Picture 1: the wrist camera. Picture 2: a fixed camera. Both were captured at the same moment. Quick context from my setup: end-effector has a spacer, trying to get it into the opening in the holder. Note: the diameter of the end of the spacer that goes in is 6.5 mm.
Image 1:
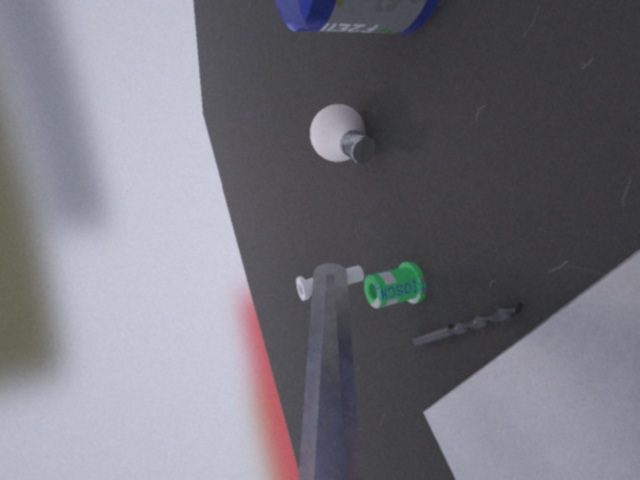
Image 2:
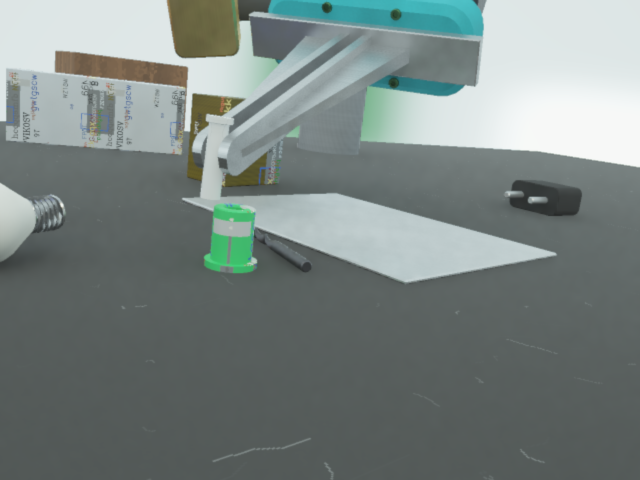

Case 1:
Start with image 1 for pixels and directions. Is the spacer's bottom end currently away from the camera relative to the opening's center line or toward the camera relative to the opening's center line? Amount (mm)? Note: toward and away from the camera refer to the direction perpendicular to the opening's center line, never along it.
away, 1.1 mm
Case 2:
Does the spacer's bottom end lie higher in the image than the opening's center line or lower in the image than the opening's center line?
higher
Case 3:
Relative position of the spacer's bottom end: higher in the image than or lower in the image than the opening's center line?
higher
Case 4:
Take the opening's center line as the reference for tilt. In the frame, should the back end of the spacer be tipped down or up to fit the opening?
up
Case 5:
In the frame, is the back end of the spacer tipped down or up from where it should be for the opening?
down
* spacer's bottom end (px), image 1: (359, 273)
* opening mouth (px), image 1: (371, 291)
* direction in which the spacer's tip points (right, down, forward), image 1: [0.91, -0.21, 0.35]
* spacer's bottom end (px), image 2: (210, 198)
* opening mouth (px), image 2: (235, 207)
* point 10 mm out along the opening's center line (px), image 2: (237, 178)
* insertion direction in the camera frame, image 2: [-0.11, 0.97, 0.23]
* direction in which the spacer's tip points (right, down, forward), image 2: [-0.16, 0.97, 0.20]
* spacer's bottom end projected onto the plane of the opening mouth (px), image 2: (209, 206)
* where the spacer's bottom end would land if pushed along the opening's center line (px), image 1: (365, 271)
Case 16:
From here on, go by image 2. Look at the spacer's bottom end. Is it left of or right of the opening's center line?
left
